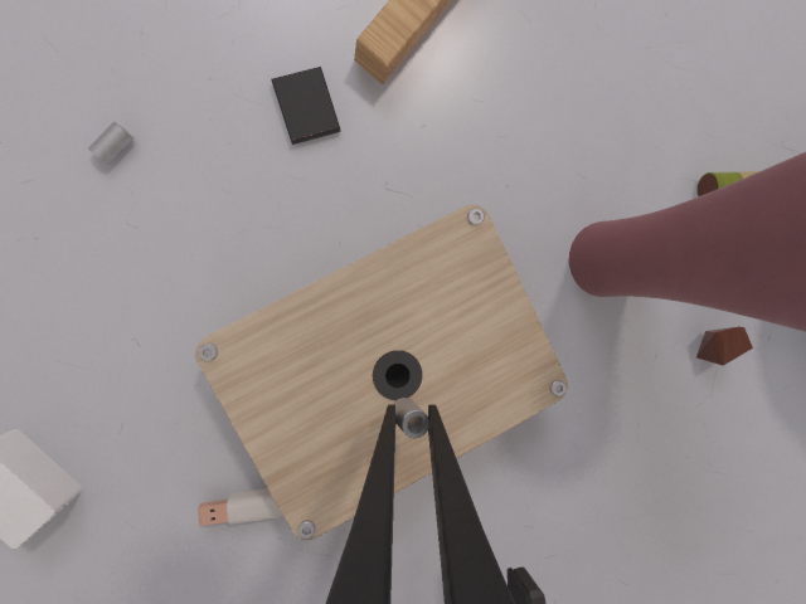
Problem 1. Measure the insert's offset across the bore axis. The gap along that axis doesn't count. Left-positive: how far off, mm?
1.2 mm
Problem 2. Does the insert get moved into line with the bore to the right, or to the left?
right
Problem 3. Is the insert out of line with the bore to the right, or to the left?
left
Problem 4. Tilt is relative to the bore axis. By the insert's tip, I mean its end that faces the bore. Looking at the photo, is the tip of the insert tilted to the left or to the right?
To the left.
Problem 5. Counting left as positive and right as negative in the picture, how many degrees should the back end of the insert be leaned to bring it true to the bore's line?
7°
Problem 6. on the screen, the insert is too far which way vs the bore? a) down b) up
a
